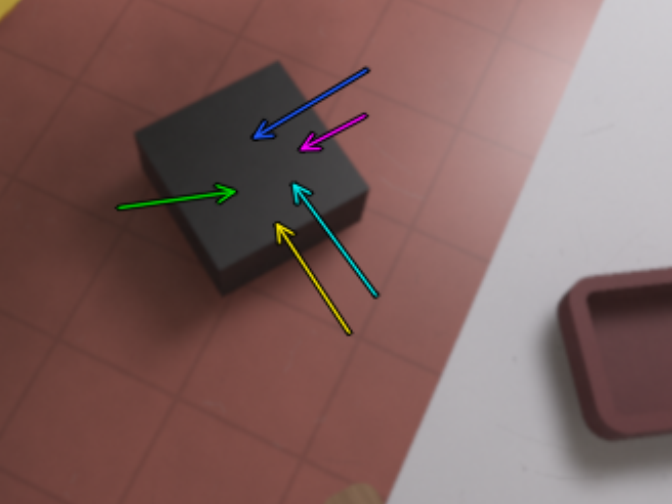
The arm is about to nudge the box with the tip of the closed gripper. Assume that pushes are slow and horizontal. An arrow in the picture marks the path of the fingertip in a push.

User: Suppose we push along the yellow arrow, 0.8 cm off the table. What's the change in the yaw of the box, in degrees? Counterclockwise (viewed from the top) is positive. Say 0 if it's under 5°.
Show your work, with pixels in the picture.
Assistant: The push goes from [349, 332] to [277, 224].
In the picture, it goes mostly up.
The center of mass is at [250, 178]. Projected to the push's height, it's at [250, 186].
The push's line passes through the center of mass.
Pushing up, through the center of mass, slides it with almost no turn.
Answer: 0
